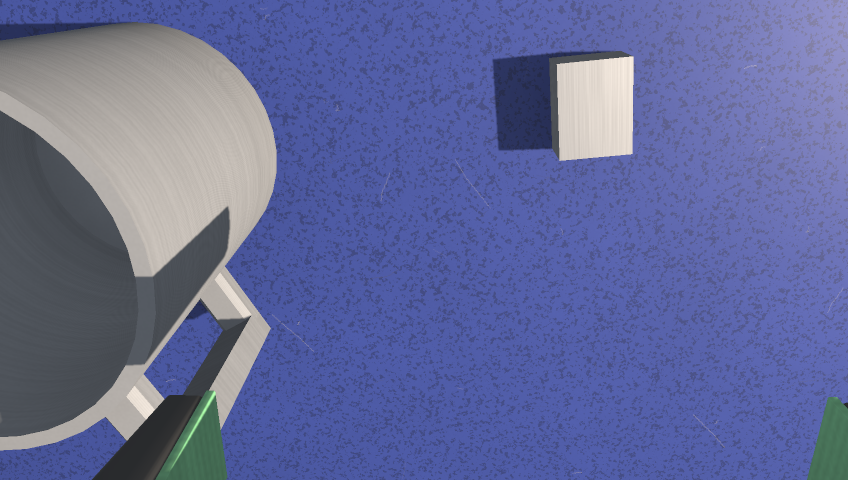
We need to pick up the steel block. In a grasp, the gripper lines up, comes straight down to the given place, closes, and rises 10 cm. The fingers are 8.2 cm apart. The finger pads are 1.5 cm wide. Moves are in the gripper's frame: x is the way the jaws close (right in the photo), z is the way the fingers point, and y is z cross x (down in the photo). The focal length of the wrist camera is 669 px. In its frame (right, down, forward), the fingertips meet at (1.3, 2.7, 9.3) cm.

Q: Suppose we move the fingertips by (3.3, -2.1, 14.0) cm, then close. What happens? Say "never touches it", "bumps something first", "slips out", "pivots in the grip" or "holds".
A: holds
